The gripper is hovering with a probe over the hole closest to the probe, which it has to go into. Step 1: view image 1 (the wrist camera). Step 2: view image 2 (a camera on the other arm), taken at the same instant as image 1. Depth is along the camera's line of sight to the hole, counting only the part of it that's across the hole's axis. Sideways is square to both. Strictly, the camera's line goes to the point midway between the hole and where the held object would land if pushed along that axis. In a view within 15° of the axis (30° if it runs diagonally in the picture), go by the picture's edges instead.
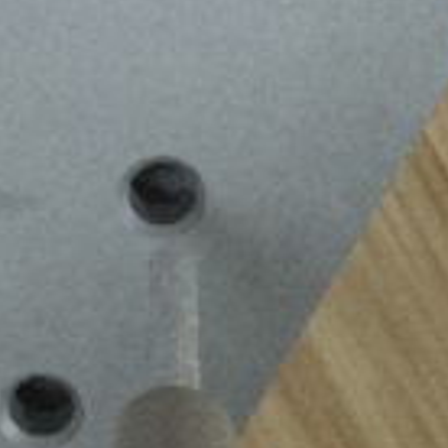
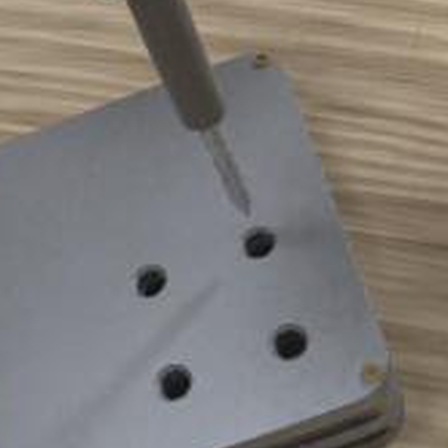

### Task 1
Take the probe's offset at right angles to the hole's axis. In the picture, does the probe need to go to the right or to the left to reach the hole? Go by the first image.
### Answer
It needs to go to the left.
